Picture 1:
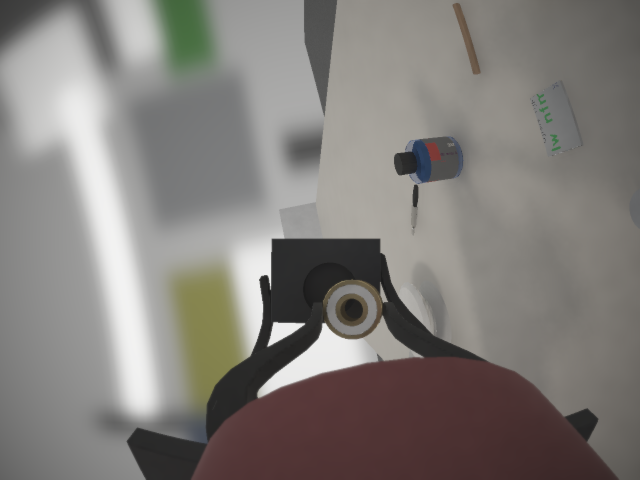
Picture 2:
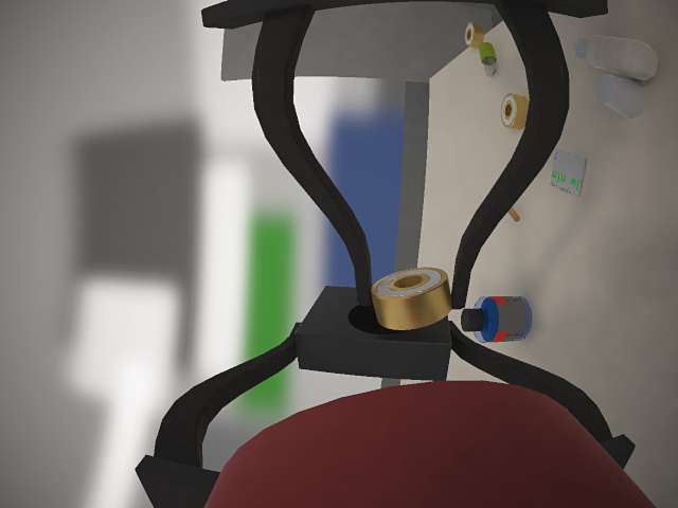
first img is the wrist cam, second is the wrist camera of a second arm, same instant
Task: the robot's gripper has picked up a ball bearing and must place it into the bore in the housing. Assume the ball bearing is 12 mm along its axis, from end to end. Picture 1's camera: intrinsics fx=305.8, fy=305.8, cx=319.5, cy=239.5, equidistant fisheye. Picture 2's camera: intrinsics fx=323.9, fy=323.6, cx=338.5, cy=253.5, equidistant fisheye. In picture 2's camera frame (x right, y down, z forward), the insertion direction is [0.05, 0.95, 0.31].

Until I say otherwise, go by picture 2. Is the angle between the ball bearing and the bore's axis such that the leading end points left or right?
right

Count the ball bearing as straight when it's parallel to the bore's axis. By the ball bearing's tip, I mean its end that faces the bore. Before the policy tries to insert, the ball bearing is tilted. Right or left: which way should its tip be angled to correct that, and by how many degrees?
Left, 13 degrees
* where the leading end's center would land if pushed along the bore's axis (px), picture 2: (413, 328)
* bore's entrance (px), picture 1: (330, 289)

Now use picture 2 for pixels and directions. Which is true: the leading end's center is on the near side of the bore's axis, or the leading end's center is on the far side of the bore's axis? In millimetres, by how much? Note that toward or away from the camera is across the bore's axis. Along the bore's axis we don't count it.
near side, 9.5 mm

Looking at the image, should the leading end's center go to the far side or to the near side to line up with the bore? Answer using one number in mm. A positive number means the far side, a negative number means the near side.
+9.5
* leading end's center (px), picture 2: (414, 310)
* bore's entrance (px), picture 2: (382, 315)
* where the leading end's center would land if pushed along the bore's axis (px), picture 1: (354, 306)
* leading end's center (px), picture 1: (355, 308)

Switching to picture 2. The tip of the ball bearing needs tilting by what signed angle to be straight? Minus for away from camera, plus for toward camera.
-3°

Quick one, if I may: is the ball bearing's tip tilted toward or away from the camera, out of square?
Toward
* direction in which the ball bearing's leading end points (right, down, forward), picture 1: [0.26, 0.14, 0.96]
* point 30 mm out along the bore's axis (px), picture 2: (383, 245)
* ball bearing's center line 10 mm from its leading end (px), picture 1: (352, 309)
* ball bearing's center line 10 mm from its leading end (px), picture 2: (409, 285)
